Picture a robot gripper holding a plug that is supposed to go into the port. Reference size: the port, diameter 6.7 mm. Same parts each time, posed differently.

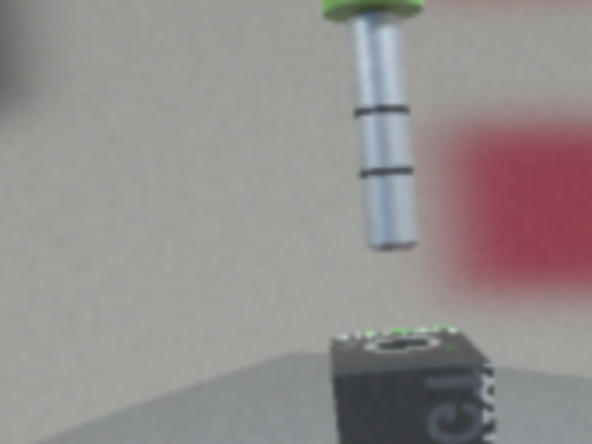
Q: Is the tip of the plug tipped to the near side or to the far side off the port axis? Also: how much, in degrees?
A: Near side, 2°

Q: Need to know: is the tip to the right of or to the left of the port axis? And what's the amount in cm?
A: Left, 0.03 cm
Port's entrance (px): [402, 344]

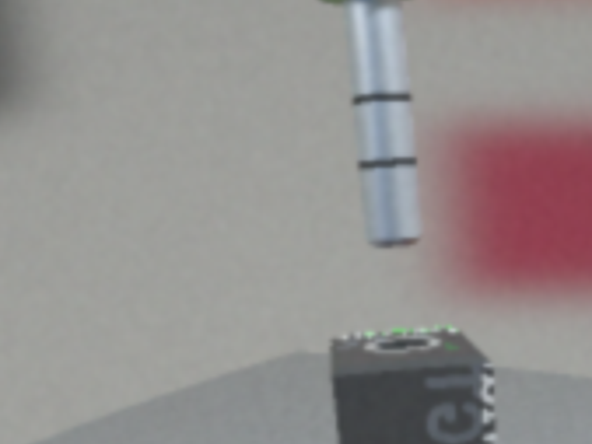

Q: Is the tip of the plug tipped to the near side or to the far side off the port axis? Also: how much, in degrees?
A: 0°

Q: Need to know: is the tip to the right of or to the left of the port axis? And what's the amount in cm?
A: 0.00 cm
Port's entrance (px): [402, 344]

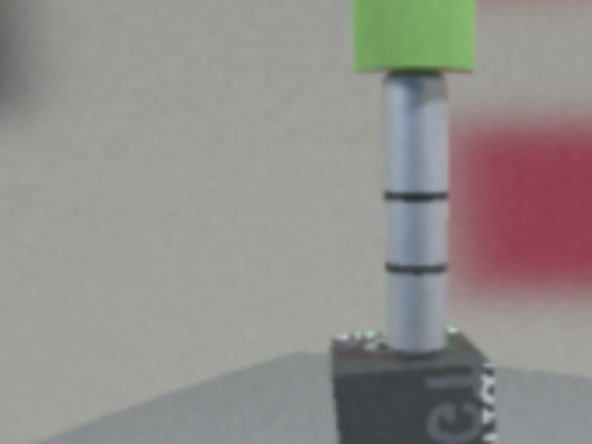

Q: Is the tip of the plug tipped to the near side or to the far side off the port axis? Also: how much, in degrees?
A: Far side, 5°

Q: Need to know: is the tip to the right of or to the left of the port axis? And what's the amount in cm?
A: Right, 0.14 cm
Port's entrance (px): [402, 344]
